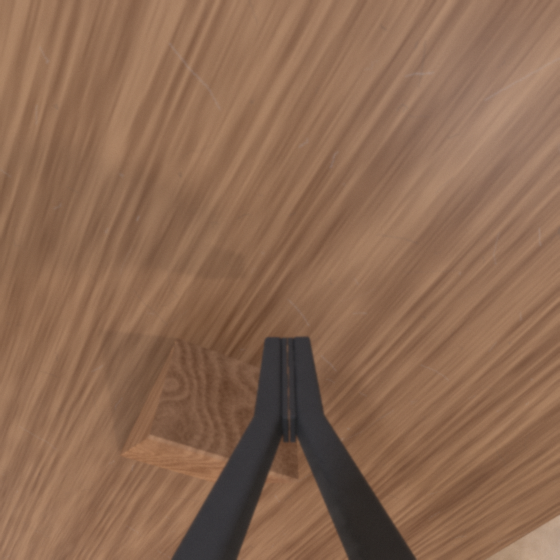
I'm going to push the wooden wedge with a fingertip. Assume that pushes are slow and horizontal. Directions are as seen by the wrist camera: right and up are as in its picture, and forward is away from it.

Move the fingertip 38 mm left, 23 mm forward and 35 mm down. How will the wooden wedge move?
It slides, and turns counterclockwise by about 15° (seen from above).

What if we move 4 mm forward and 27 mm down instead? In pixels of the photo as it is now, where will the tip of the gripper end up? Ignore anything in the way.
(287, 433)

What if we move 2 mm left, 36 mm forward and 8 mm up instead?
(281, 314)

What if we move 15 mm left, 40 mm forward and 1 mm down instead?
(249, 336)

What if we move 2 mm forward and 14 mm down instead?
(287, 393)

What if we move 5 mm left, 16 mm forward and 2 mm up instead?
(272, 335)

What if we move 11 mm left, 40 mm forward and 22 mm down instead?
(258, 389)
